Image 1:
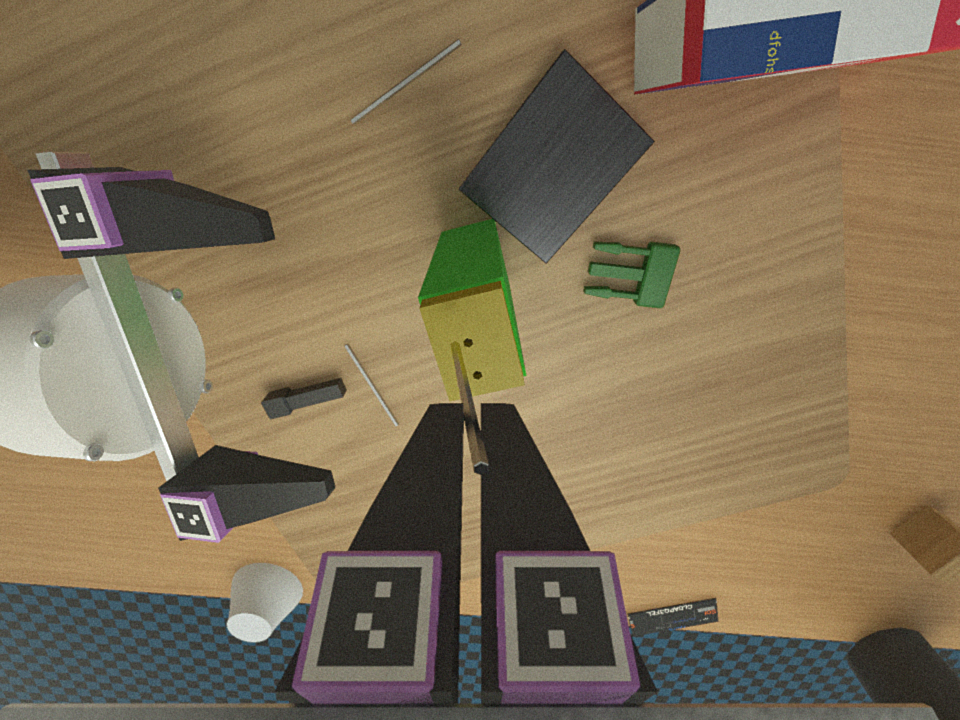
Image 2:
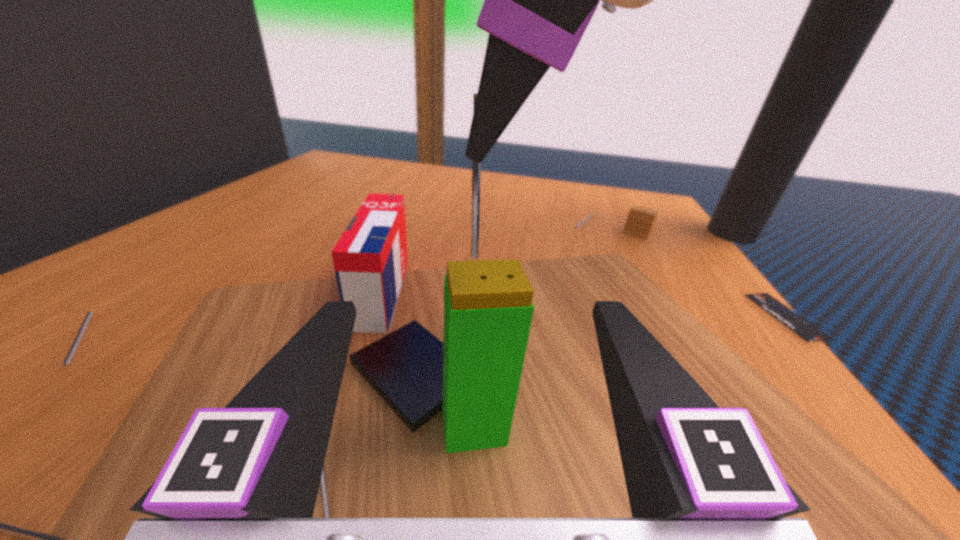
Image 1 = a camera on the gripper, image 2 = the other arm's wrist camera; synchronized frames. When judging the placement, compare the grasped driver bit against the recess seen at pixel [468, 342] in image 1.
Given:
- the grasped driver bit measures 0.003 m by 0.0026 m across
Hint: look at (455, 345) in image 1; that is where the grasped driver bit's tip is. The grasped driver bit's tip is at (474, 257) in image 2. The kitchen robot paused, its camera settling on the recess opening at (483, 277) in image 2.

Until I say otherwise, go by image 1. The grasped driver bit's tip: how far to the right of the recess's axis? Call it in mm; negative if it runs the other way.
-3.9
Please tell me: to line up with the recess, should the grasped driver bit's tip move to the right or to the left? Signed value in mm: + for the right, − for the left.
3.9
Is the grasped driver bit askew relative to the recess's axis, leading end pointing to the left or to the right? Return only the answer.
Left
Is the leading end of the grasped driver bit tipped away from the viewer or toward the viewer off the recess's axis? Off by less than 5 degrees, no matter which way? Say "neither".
neither
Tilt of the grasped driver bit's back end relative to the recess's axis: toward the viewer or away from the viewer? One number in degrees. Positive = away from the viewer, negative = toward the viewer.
-4
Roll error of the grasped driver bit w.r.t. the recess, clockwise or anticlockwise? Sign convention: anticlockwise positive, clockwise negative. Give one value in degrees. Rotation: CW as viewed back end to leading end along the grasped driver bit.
-13
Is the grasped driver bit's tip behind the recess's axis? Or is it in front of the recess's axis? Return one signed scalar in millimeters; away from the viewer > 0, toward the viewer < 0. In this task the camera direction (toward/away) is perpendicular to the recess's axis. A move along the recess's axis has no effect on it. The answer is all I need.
-4.0
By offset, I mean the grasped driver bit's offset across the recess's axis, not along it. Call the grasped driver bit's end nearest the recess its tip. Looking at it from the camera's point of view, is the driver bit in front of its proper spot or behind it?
front
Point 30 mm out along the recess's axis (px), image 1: (465, 389)
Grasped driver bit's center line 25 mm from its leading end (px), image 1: (462, 382)
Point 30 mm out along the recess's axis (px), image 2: (489, 214)
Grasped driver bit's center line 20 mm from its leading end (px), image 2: (475, 210)
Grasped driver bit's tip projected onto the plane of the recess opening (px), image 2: (473, 280)
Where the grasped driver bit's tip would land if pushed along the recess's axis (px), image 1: (456, 330)
